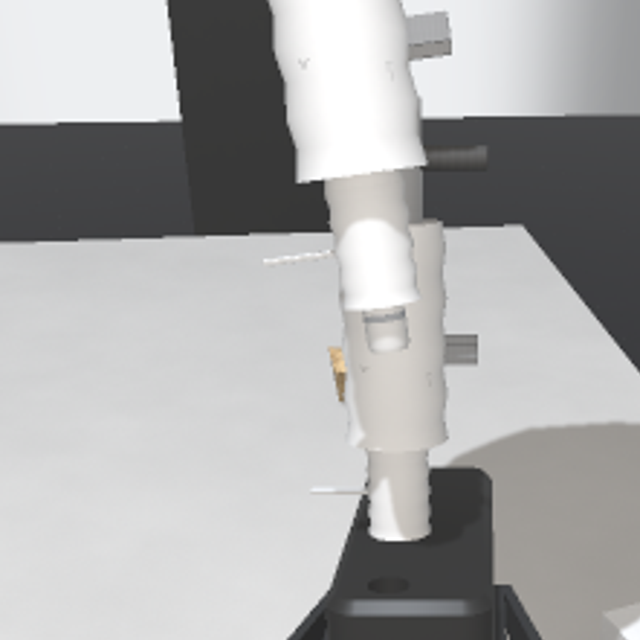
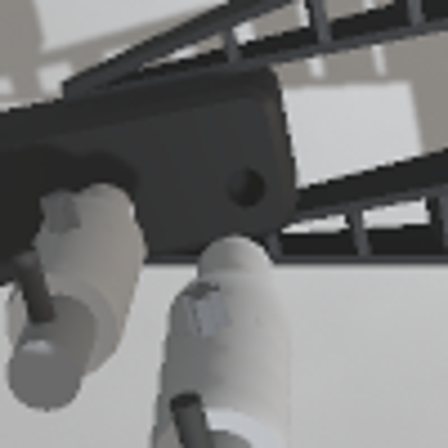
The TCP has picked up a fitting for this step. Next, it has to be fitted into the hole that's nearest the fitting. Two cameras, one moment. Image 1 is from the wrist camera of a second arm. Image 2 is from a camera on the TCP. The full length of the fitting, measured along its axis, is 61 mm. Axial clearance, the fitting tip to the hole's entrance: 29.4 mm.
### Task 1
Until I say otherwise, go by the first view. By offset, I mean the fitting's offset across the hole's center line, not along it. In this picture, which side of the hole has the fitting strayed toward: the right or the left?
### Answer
It has strayed toward the right.
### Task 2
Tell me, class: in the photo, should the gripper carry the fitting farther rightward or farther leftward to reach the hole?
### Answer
It should carry it farther leftward.
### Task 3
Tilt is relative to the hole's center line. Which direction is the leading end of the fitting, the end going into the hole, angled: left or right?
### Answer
right
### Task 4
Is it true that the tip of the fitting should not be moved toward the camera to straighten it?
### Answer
Yes
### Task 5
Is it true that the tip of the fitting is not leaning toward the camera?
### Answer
No
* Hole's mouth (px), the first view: [388, 585]
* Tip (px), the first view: [389, 349]
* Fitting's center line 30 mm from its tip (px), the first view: [344, 57]
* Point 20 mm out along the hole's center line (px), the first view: [383, 429]
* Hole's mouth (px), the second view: [245, 188]
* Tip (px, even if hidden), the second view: [236, 251]
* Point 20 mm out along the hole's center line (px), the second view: [239, 235]
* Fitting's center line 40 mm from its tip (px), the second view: [221, 428]
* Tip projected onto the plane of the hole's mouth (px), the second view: [246, 179]
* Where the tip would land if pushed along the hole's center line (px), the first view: [397, 586]
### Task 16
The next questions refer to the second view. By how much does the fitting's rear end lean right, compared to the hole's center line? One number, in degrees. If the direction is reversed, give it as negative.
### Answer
1
